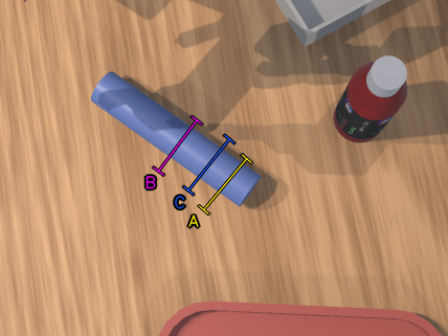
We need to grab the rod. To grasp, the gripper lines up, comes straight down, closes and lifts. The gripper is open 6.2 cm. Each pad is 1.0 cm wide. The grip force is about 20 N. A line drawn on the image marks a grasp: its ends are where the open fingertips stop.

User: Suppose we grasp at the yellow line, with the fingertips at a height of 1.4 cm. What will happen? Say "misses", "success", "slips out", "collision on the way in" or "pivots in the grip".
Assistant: success
